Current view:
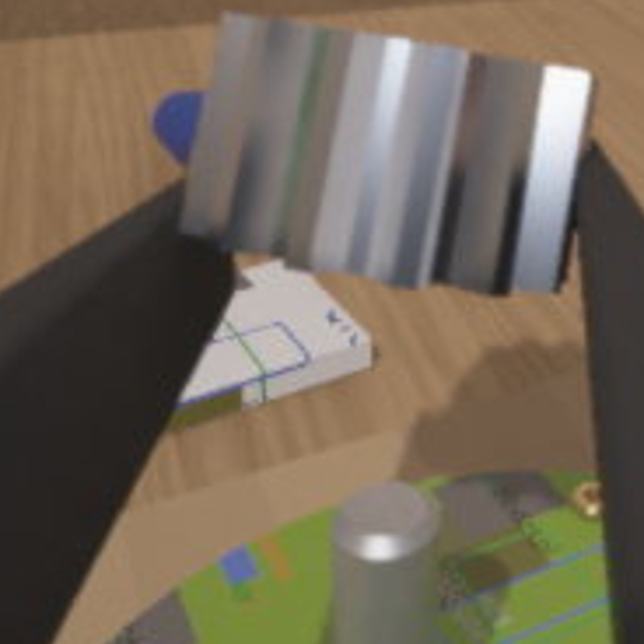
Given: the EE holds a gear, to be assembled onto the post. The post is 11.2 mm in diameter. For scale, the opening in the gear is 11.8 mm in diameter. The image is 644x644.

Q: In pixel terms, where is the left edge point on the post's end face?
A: (344, 511)

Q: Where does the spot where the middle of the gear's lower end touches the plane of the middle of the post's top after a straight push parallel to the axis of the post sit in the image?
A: (373, 535)

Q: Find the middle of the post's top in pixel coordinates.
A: (386, 508)

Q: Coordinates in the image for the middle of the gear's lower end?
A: (375, 253)

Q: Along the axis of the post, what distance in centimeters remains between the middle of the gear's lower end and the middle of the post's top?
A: 3.0 cm

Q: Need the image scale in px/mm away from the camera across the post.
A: 6.5

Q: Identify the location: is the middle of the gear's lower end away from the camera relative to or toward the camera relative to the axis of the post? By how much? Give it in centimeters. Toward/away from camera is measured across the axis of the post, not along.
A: toward, 0.4 cm

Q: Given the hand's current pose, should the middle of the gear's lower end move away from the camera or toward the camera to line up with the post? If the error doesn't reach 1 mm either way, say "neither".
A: away

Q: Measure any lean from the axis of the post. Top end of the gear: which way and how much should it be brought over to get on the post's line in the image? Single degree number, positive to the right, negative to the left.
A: -11°

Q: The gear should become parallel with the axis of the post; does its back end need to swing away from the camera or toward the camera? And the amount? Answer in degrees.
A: toward, 19°

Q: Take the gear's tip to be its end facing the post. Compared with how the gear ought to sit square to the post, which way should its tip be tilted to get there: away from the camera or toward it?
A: Away from the camera

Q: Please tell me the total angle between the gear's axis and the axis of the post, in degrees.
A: 22°
